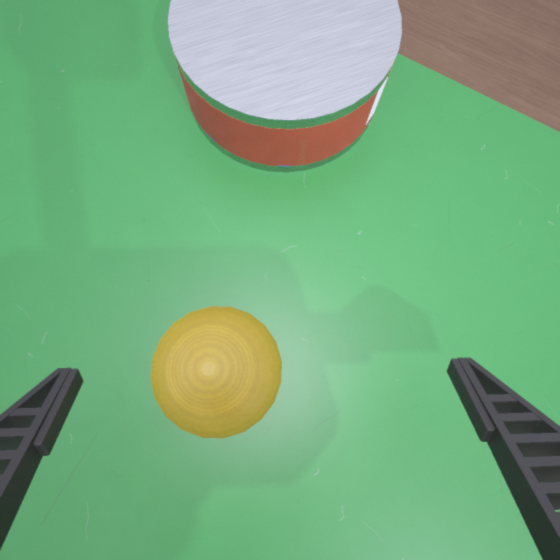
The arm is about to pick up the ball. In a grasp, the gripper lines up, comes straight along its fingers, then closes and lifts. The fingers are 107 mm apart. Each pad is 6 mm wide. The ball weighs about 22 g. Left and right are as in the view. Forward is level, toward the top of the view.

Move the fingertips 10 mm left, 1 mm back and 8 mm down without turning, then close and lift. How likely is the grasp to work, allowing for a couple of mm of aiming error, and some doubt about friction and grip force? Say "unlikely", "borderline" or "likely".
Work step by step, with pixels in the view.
Open fingertips: [61, 376] and [406, 367]
Their height above the table: 25 mm
Way in: clear.
The fingers overlap it by 17 mm from their tips.
Width at the pads: 39 mm
Once gripped, the pads press on it about 15° from head-on.
Weight: about 22 g
Center of mass: [218, 369]
The pads can hold that.
Answer: likely
